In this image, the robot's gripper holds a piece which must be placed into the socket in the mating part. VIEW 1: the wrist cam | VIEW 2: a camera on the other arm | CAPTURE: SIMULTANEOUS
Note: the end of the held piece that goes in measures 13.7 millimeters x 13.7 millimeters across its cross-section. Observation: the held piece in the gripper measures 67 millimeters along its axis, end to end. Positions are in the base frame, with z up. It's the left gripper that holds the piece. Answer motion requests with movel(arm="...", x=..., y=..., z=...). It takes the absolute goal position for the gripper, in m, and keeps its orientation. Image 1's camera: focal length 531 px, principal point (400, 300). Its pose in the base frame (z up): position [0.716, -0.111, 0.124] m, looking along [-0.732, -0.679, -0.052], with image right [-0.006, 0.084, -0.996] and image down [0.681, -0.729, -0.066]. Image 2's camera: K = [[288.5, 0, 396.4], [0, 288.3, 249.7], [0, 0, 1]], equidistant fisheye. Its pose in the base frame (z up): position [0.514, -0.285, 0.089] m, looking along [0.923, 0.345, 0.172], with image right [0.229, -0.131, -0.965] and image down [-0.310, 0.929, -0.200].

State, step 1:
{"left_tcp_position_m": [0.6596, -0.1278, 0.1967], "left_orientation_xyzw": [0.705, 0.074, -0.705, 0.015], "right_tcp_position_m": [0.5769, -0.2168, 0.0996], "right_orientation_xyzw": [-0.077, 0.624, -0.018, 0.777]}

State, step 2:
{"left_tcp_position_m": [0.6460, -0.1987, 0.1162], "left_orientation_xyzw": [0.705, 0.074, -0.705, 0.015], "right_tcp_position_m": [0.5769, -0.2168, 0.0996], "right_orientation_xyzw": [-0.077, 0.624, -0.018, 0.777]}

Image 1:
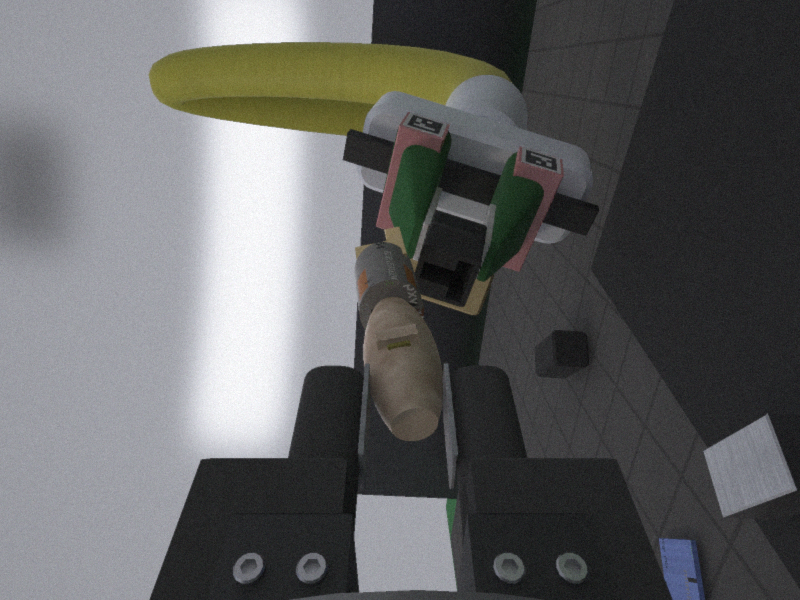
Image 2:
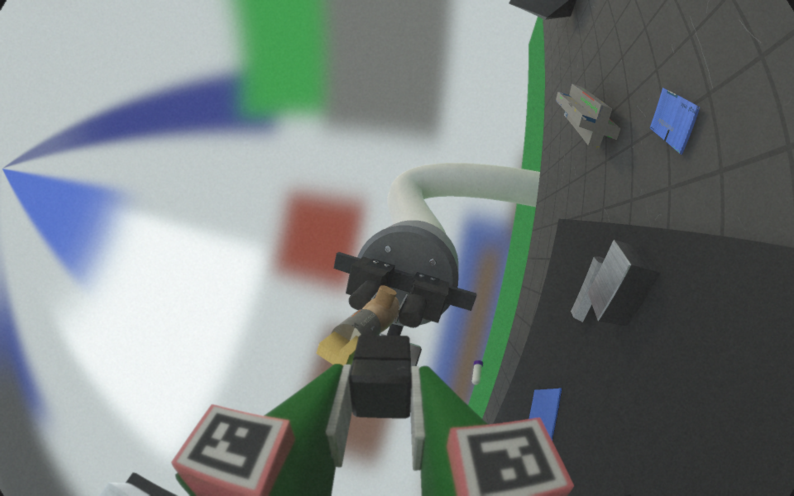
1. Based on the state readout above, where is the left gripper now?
[0.6460, -0.1987, 0.1162]
